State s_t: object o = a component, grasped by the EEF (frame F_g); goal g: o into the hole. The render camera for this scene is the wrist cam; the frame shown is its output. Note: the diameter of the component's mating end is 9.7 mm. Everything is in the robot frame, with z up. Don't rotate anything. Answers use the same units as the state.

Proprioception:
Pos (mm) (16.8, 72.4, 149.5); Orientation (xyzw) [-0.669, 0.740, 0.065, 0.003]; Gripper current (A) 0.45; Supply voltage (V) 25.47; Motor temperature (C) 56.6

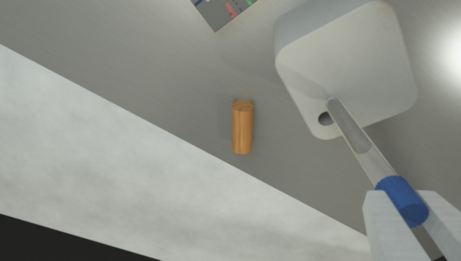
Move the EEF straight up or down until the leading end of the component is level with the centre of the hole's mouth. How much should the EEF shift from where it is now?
(0.0, 0.0, -0.3)
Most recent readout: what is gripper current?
0.45 A
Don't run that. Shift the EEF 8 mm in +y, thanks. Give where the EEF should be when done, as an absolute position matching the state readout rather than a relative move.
(16.8, 80.4, 149.5)
